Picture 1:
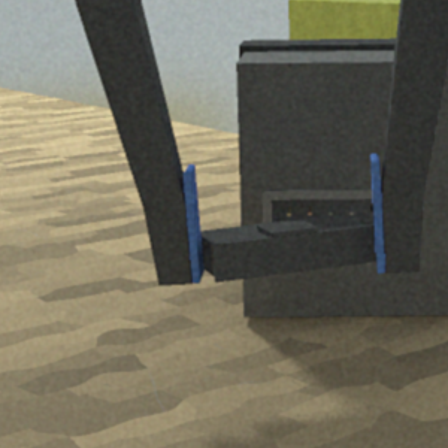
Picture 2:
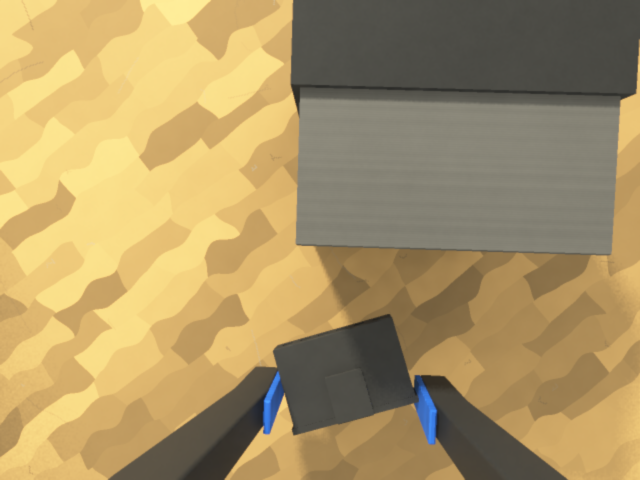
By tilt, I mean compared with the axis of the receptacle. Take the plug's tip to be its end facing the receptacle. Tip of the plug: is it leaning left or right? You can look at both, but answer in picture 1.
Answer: Left.

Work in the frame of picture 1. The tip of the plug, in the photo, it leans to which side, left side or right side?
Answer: left

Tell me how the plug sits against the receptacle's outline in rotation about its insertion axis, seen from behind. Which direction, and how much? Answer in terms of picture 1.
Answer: Counterclockwise, 3 degrees

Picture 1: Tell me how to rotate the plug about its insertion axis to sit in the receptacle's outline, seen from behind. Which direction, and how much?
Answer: Clockwise, 3 degrees

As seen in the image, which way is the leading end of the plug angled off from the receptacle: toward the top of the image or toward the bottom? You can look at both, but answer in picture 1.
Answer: bottom

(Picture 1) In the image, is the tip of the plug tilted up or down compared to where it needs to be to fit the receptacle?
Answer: down

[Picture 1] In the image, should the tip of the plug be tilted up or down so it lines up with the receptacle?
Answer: up

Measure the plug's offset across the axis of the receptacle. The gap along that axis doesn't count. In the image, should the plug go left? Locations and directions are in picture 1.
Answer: No
